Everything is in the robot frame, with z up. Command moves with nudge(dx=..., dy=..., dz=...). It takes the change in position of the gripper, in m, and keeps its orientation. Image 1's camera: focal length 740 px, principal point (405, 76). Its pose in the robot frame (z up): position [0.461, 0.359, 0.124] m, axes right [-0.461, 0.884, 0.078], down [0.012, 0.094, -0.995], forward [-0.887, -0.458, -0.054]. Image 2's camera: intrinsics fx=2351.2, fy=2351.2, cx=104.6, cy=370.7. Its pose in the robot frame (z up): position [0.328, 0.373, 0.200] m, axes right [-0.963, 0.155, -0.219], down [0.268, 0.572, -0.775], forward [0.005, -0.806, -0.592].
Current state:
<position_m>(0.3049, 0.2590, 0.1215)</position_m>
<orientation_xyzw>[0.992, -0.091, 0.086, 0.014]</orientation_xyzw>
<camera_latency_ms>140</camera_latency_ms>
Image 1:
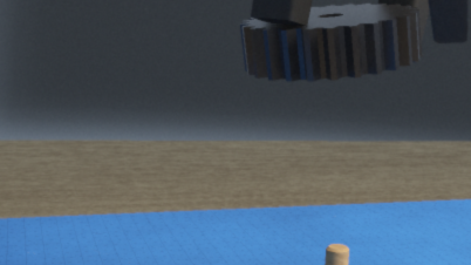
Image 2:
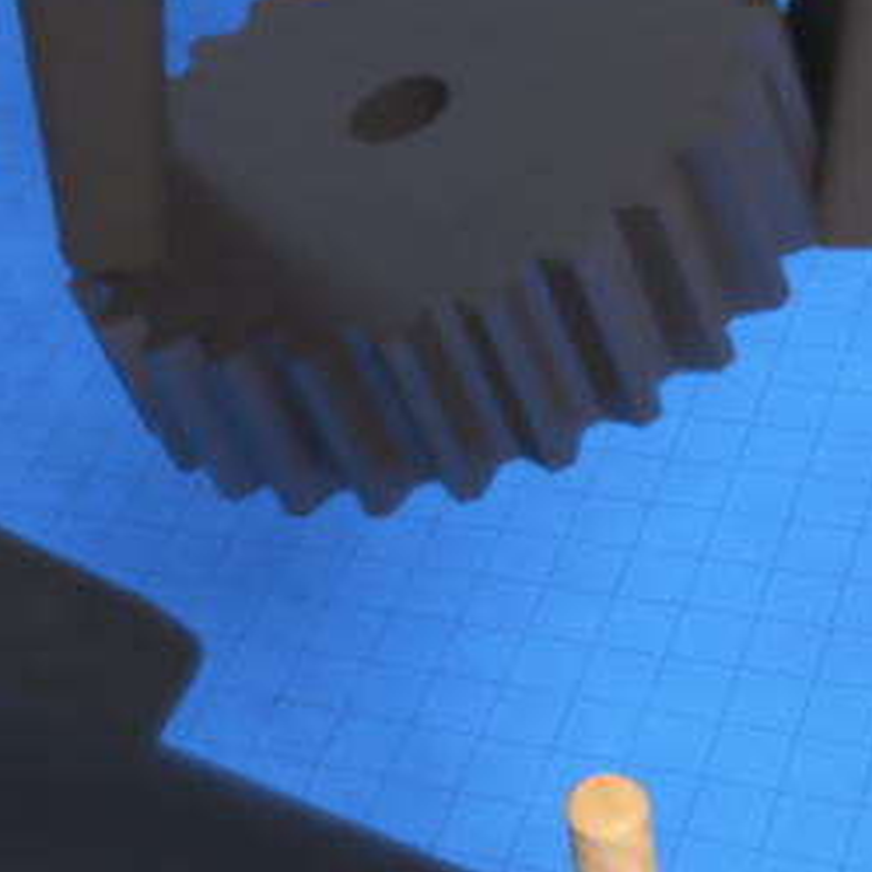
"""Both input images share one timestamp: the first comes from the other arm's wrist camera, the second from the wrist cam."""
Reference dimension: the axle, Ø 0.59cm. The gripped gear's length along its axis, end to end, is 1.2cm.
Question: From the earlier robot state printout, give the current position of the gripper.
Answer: (0.3049, 0.2590, 0.1215)
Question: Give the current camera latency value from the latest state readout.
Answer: 140 ms
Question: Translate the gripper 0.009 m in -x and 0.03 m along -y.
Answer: nudge(dx=-0.0090, dy=-0.0300, dz=0.0000)
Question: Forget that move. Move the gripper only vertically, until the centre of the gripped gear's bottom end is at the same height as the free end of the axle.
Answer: nudge(dx=0.0000, dy=0.0000, dz=-0.0468)
